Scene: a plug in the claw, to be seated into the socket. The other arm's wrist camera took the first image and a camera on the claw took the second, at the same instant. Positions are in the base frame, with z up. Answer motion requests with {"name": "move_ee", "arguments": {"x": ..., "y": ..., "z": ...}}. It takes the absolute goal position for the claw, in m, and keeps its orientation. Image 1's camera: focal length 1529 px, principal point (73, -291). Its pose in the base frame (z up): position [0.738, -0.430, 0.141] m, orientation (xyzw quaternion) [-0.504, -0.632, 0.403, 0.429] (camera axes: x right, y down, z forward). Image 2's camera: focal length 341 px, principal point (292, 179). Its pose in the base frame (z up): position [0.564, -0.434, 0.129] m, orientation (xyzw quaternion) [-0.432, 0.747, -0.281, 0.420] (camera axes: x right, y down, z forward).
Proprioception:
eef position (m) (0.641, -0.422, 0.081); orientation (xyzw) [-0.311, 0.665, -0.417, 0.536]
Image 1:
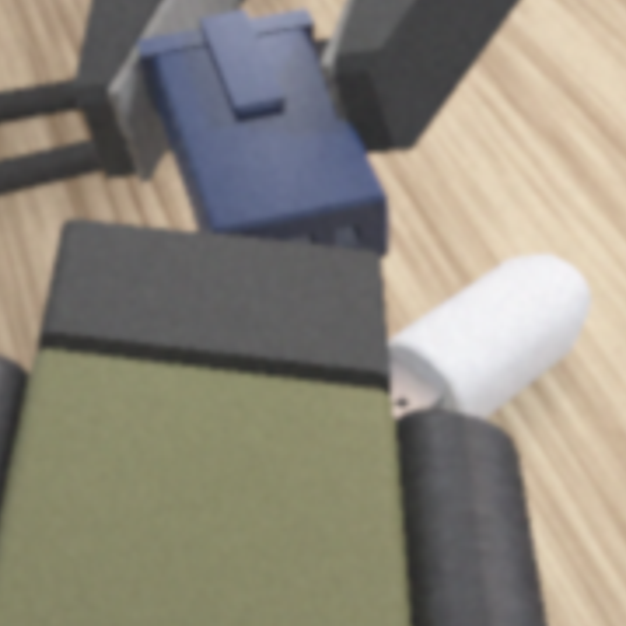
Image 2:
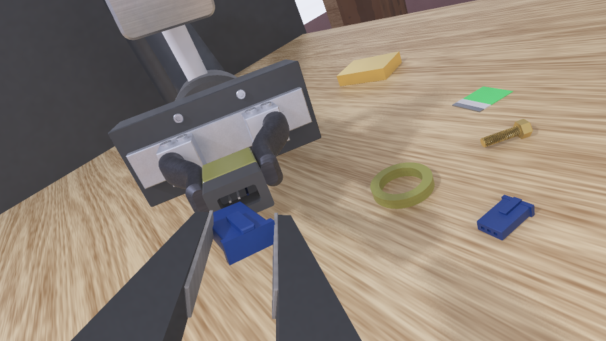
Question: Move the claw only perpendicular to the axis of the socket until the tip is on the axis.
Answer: {"name": "move_ee", "arguments": {"x": 0.641, "y": -0.427, "z": 0.080}}

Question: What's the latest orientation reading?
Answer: [-0.311, 0.665, -0.417, 0.536]
